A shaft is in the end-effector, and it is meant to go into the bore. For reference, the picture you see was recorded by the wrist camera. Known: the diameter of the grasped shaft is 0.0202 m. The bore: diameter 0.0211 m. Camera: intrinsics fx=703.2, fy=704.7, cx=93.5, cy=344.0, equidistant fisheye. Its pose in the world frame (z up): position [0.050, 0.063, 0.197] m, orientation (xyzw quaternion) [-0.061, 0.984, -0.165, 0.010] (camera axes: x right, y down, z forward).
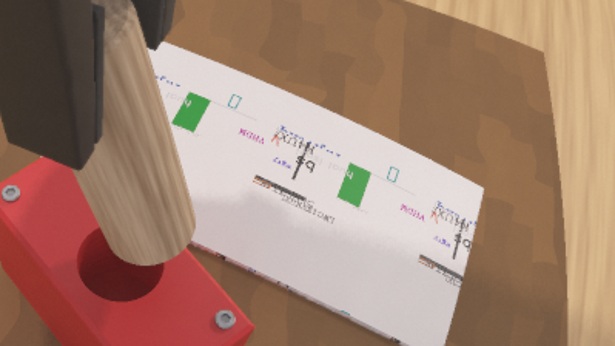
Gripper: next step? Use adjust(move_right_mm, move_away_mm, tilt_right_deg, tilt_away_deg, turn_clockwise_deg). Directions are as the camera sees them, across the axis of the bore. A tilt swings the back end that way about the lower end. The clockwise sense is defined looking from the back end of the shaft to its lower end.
adjust(-6.1, -1.8, 16, -3, 0)

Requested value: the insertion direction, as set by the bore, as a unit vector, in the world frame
[0.00, 0.00, -1.00]

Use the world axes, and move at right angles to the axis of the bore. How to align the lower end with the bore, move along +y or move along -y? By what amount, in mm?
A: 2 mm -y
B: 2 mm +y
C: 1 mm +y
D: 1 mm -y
B

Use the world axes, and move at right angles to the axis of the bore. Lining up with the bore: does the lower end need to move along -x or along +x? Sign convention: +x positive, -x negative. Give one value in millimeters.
6

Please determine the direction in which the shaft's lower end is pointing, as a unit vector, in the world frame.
[-0.28, 0.05, -0.96]
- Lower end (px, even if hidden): (151, 228)
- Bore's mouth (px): (120, 261)
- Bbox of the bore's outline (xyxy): [76, 222, 164, 301]
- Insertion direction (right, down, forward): [0.00, 0.33, 0.95]
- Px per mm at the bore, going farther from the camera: 3.8
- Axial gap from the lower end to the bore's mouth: 15 mm
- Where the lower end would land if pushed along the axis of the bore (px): (146, 257)
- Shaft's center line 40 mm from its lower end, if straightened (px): (168, 117)
